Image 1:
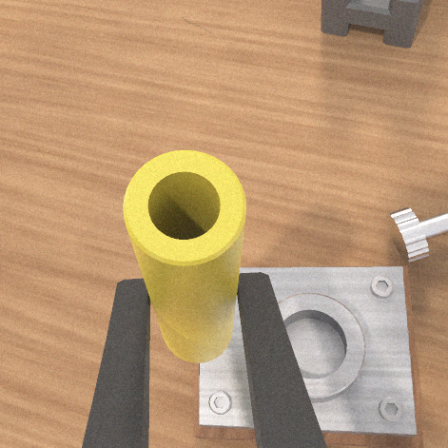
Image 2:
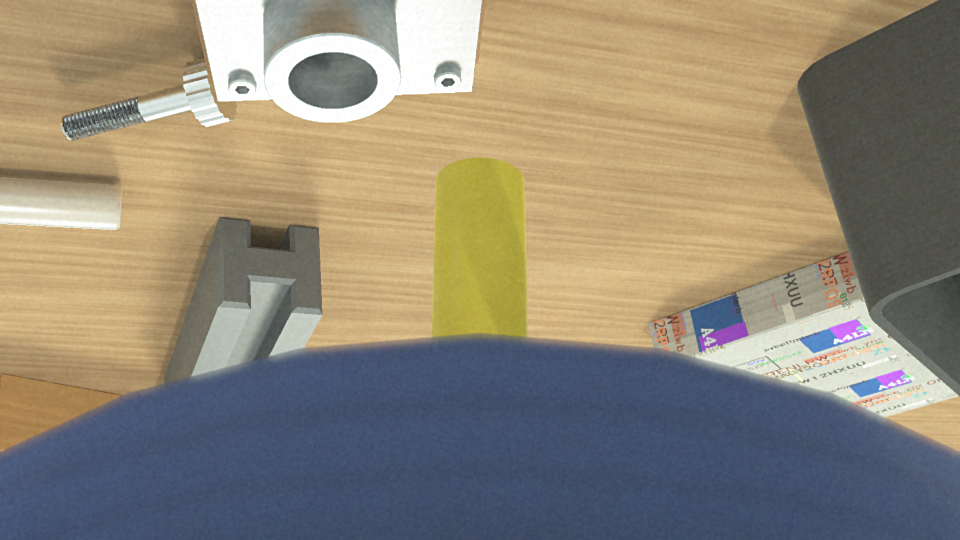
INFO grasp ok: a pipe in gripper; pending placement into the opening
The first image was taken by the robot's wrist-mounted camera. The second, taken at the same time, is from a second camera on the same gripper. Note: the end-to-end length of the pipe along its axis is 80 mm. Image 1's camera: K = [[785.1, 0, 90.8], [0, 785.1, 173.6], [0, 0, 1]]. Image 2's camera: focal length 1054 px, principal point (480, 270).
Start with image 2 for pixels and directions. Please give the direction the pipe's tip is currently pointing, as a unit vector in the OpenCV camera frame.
[0.00, -0.88, 0.47]
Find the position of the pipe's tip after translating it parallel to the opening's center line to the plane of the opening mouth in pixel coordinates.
(465, 74)
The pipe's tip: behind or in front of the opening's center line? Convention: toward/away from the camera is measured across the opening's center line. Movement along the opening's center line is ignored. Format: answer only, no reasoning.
behind
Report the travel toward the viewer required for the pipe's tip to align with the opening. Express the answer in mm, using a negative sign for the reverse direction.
1
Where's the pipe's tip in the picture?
(480, 182)
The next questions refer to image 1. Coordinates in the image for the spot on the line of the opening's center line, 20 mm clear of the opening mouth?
(311, 329)
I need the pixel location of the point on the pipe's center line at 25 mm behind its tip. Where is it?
(194, 302)
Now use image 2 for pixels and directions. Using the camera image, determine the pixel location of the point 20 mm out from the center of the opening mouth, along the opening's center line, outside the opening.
(338, 174)
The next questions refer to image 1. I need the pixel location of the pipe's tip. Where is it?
(196, 327)
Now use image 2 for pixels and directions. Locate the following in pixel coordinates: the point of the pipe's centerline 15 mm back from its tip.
(480, 259)
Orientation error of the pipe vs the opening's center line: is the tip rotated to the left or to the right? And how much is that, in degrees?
6 degrees right
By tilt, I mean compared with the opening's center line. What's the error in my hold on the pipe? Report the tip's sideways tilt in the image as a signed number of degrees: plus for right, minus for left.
6°
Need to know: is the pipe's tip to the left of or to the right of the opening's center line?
right
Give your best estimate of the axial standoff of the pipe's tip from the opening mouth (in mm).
23
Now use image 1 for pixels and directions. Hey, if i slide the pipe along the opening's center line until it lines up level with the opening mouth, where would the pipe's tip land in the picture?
(209, 344)
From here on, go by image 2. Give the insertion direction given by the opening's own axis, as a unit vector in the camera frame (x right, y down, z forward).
[-0.11, -0.87, 0.48]
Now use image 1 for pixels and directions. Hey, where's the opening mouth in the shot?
(311, 343)
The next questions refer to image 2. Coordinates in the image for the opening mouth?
(333, 81)
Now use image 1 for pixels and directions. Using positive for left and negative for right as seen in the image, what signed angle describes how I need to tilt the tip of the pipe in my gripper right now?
-6°
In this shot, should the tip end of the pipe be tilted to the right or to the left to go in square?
It should be tilted to the right.
